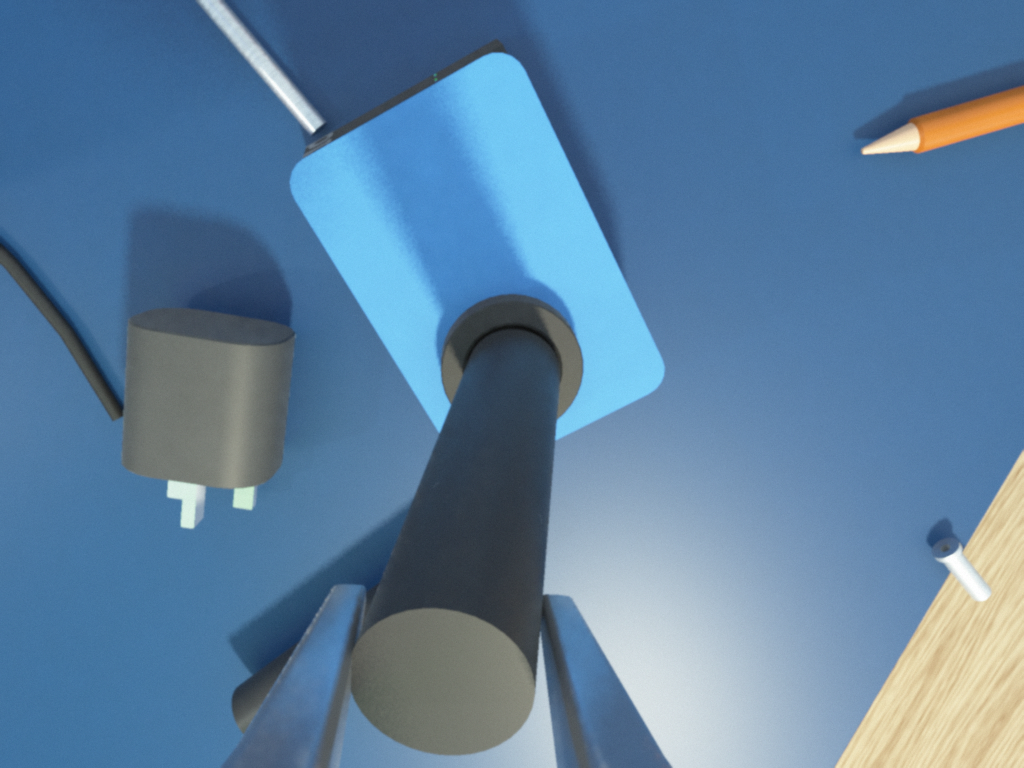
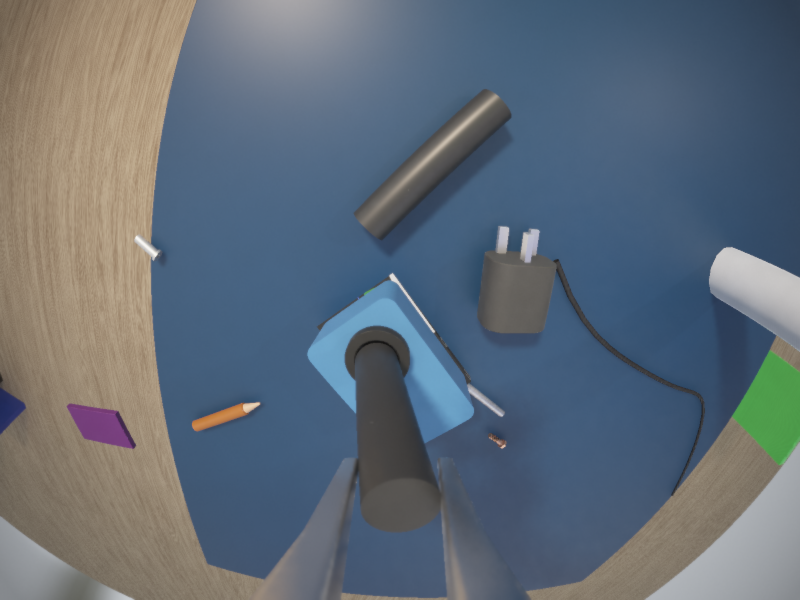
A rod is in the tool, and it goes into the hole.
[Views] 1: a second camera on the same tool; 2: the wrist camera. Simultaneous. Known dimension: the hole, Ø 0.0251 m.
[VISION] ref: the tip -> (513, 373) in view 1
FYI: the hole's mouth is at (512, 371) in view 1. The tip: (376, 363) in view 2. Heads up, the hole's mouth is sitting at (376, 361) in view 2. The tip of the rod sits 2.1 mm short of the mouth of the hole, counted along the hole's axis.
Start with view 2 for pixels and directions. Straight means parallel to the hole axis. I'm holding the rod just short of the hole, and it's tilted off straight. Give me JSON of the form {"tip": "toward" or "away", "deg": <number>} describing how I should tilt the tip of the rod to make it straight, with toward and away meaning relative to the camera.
{"tip": "toward", "deg": 5}

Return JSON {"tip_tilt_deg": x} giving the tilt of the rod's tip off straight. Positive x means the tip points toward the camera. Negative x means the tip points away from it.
{"tip_tilt_deg": -5}

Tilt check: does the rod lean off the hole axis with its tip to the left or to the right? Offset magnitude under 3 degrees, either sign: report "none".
Left

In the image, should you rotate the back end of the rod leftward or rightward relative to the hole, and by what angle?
Leftward, 8°
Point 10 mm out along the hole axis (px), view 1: (515, 384)
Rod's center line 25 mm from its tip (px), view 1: (504, 413)
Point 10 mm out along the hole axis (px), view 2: (375, 369)
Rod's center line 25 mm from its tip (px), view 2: (379, 382)
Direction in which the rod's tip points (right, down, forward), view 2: [-0.14, -0.25, 0.96]
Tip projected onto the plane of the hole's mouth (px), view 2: (376, 361)
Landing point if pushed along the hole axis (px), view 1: (513, 371)
